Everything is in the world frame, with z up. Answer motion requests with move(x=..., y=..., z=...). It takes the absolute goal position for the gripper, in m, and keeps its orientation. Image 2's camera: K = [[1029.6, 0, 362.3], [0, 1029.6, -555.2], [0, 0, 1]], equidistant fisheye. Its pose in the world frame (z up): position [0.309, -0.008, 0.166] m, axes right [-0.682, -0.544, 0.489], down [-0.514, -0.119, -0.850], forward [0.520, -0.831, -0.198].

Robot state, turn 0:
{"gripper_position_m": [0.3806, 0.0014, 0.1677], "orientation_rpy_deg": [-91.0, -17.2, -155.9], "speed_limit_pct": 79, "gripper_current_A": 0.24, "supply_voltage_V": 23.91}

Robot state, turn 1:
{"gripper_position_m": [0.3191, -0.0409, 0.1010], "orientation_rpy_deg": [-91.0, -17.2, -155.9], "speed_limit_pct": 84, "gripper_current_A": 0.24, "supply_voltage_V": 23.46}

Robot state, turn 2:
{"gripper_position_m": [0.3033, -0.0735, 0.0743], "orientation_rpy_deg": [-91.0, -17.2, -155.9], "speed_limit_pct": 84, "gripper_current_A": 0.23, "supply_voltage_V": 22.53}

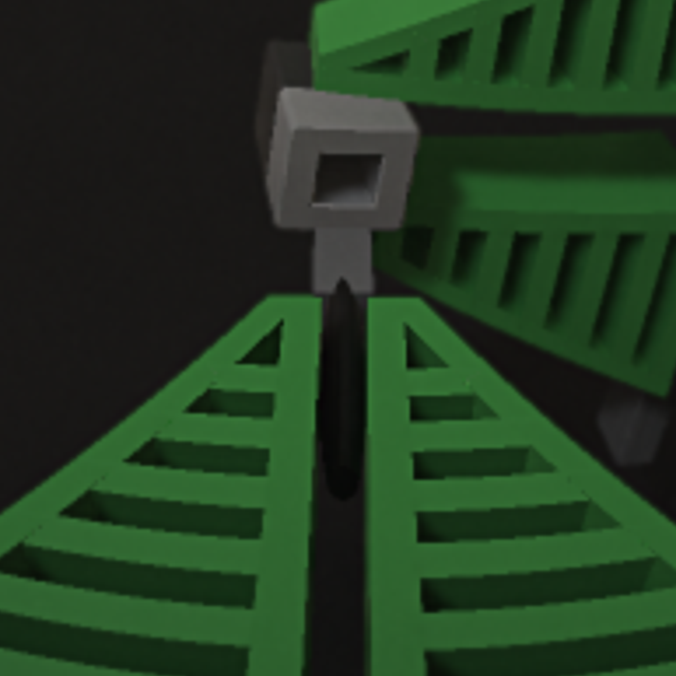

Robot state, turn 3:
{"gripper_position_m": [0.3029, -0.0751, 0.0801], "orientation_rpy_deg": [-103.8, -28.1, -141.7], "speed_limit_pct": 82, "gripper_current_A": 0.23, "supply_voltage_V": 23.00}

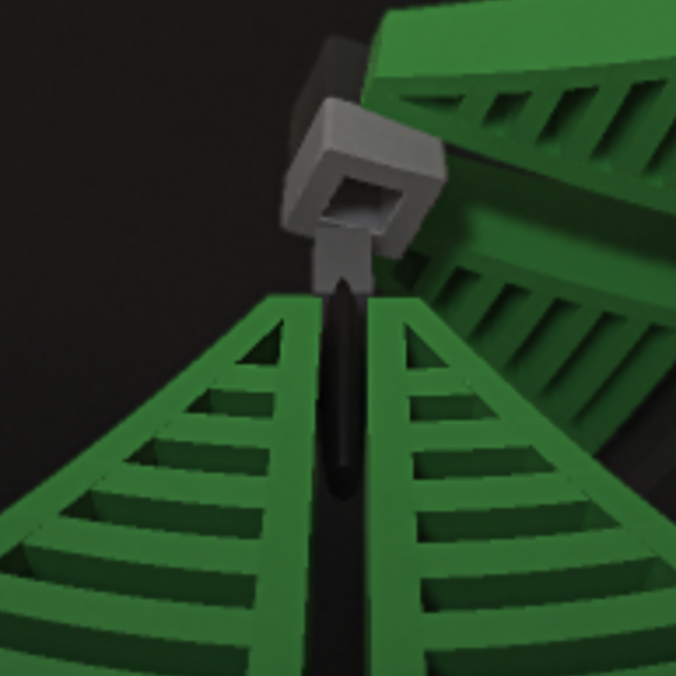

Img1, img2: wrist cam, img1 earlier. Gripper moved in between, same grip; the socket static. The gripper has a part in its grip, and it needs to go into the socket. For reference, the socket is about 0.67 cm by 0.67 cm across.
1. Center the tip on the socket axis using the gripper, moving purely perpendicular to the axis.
move(x=0.3040, y=-0.0758, z=0.0855)

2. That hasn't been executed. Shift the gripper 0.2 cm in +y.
move(x=0.3029, y=-0.0731, z=0.0801)
